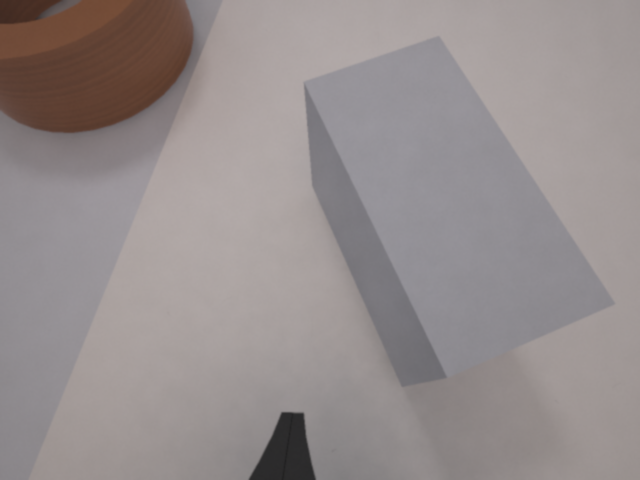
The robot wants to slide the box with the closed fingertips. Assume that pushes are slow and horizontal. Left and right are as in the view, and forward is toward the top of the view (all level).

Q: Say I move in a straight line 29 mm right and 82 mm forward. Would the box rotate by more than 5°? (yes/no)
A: yes

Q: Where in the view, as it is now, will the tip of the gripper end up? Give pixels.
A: (382, 160)

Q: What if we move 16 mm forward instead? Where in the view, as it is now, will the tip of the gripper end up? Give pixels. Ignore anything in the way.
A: (294, 363)

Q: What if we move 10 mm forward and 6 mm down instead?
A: (295, 385)

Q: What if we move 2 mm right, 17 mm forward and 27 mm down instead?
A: (307, 366)

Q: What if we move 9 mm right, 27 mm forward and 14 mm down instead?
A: (326, 332)
